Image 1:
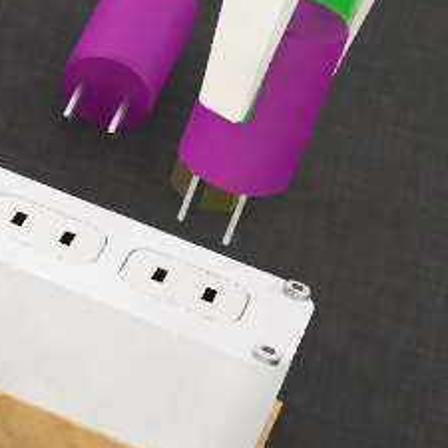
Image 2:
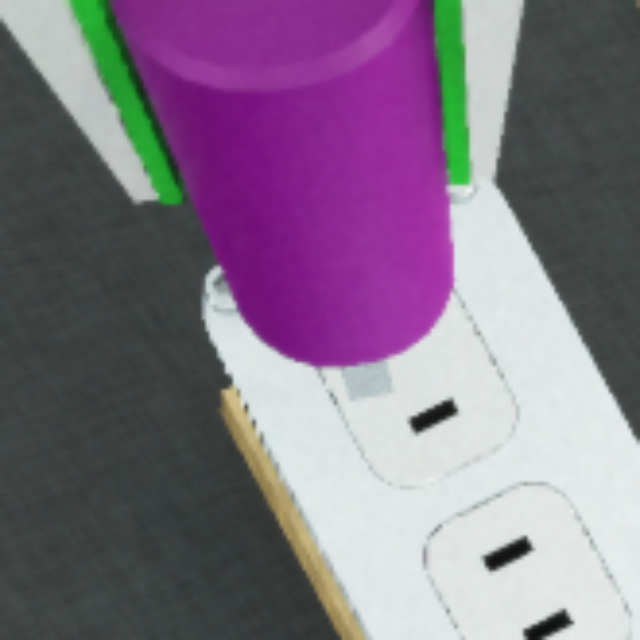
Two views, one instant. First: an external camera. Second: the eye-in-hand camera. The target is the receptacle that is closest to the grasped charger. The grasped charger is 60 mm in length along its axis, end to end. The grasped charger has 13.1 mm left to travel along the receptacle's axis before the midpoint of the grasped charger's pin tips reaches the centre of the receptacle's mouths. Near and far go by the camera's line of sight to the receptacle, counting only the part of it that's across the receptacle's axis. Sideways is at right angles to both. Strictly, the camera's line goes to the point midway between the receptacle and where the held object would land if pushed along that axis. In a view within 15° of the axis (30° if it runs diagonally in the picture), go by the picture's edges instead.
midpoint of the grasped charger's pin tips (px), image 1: [207, 229]
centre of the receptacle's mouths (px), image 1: [184, 285]
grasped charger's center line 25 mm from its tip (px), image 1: [242, 141]
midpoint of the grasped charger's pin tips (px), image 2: [362, 349]
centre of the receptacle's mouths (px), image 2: [414, 379]
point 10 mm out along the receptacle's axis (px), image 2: [407, 341]
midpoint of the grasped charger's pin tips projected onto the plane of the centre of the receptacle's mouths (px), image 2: [374, 400]
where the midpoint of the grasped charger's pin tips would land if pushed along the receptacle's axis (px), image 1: [190, 274]
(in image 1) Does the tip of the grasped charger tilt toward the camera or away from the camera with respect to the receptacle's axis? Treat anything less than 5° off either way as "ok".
ok
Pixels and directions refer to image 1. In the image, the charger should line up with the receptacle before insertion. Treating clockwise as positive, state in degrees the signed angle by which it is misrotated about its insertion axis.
+17°
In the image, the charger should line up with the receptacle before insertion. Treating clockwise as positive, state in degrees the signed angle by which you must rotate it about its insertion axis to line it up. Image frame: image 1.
-17°
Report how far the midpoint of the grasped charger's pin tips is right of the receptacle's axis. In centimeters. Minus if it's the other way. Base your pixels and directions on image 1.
0.03
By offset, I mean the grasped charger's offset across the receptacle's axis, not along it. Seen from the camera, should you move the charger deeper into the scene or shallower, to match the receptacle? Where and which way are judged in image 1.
Shallower
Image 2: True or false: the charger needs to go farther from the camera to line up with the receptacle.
True
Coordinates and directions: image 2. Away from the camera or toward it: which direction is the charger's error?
Toward the camera.
